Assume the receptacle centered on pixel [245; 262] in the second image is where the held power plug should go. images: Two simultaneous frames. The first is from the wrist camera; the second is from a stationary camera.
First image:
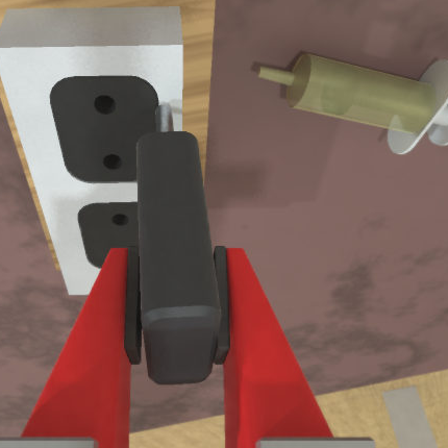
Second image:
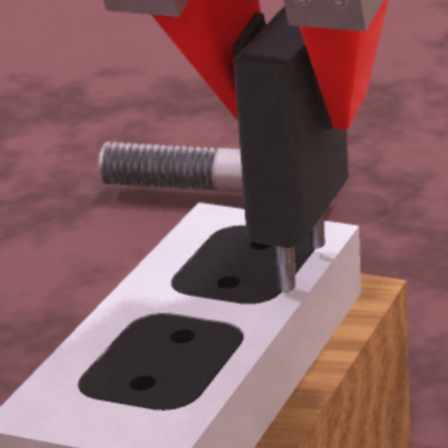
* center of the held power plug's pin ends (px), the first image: (164, 138)
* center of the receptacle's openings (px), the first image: (109, 135)
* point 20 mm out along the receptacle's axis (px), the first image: (104, 183)
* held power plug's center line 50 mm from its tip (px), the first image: (176, 292)
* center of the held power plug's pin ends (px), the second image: (302, 266)
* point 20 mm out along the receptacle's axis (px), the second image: (240, 191)
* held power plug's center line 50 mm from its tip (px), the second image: (292, 87)
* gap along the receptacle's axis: 1.7 mm
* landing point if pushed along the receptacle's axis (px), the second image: (302, 272)
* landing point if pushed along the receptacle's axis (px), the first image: (164, 134)
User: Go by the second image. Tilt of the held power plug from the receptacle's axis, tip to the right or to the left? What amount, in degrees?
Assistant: 0°
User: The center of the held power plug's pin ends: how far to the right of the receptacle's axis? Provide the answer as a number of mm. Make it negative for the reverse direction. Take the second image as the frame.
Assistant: +13.8
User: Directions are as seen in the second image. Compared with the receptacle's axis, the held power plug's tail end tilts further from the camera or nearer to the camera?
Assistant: nearer
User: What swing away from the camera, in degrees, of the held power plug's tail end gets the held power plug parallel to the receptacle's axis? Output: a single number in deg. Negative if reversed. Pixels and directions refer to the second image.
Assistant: +4
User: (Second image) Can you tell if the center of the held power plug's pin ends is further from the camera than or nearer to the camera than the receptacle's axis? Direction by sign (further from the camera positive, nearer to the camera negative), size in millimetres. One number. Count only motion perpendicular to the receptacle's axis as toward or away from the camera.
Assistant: -6.9
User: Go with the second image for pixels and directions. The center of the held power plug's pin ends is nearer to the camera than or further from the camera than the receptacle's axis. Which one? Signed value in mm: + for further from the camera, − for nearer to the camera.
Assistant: -6.9
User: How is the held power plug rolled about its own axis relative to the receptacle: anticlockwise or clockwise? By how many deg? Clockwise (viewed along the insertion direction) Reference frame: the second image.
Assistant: 0°
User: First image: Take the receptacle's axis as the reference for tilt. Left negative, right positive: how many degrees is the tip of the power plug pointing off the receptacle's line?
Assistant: -2°
